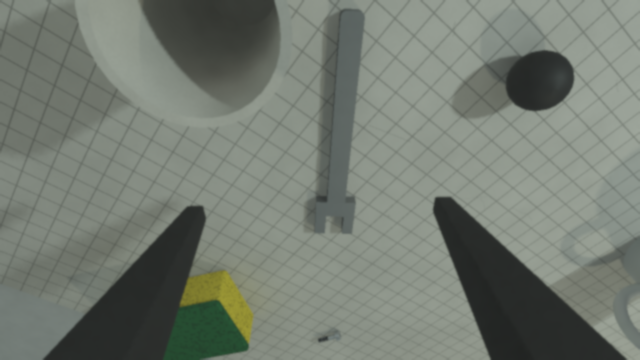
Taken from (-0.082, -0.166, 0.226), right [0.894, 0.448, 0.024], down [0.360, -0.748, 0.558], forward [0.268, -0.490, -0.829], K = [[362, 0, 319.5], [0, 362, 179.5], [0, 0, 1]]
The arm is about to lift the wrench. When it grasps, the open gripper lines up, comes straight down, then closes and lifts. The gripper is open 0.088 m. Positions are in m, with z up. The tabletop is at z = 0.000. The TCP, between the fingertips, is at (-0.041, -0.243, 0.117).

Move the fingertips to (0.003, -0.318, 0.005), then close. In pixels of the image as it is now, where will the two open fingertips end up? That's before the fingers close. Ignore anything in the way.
(266, 208) and (379, 204)

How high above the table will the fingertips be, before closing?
0.005 m

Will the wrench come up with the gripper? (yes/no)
yes
